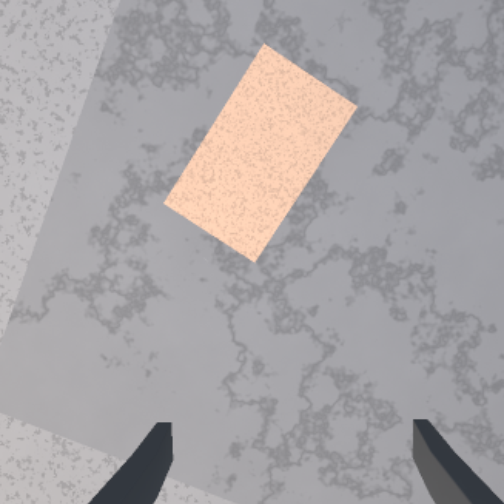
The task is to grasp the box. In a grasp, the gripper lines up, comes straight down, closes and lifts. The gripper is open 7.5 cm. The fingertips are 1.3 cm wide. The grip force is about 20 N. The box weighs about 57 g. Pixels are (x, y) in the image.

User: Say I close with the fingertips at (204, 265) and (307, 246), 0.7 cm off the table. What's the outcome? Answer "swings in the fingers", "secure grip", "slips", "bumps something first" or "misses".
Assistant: slips
